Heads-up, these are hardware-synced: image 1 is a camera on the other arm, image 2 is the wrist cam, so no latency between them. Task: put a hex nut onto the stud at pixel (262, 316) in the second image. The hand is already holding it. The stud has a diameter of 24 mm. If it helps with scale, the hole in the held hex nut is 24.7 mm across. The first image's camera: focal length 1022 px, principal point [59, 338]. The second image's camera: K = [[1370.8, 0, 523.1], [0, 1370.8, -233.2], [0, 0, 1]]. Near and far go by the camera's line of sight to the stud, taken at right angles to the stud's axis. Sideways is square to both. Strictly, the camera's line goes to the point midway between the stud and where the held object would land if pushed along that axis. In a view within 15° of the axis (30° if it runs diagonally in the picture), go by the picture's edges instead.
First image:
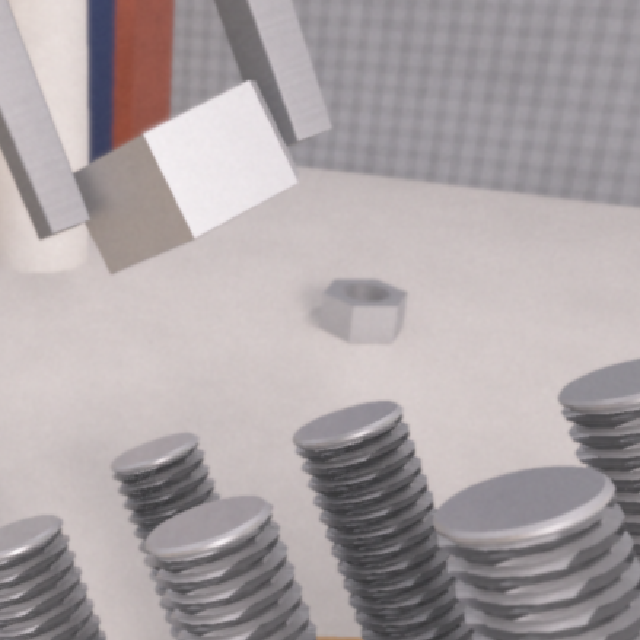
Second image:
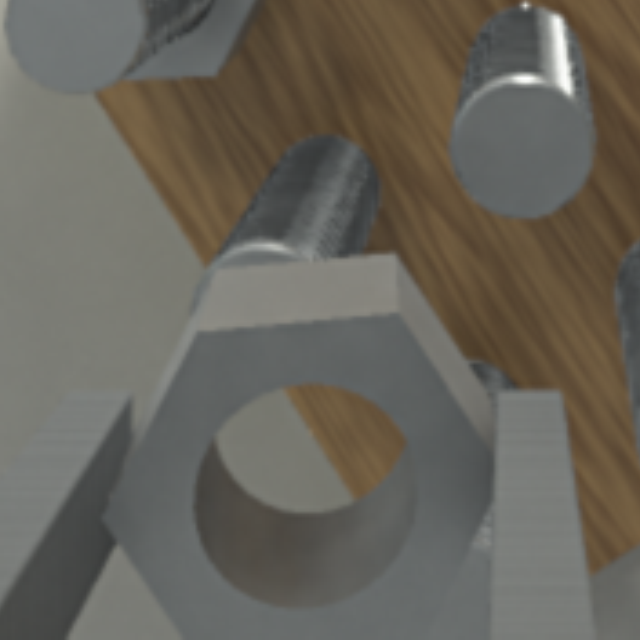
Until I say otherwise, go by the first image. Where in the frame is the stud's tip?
[344, 420]
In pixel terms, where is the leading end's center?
[207, 223]
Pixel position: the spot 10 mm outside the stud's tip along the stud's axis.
[329, 375]
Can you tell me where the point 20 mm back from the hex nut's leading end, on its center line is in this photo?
[162, 130]
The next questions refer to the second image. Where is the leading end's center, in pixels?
[313, 413]
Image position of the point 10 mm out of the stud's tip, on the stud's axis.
[249, 342]
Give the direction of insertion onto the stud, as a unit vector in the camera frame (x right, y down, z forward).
[0.01, 0.00, 1.00]
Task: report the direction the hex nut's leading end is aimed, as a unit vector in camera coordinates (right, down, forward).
[-0.11, 0.02, 0.99]
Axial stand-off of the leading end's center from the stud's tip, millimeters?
48 mm
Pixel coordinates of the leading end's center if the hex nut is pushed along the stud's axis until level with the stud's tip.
[362, 272]
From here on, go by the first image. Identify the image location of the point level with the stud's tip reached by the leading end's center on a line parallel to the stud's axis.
[289, 453]
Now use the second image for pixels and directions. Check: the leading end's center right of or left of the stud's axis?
right
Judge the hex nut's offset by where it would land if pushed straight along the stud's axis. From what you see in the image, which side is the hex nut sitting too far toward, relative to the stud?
The right
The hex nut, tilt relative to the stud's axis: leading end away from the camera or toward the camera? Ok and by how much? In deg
away, 4°
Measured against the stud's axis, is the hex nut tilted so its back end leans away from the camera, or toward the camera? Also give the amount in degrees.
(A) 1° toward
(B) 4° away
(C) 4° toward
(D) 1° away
C
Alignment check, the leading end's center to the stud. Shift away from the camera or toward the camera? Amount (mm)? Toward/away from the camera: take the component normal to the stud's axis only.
away, 13 mm
